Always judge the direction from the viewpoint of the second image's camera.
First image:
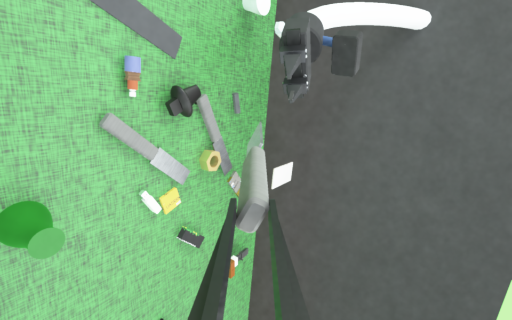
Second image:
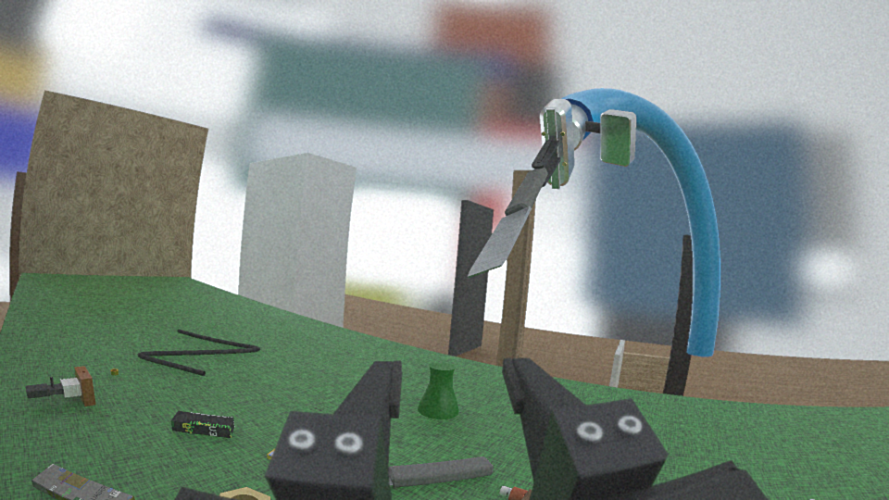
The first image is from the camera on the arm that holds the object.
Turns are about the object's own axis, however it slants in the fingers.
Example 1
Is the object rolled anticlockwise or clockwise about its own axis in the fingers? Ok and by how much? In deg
Anticlockwise, 26°
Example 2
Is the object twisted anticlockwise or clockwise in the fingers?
Anticlockwise
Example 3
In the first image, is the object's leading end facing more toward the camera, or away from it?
Away
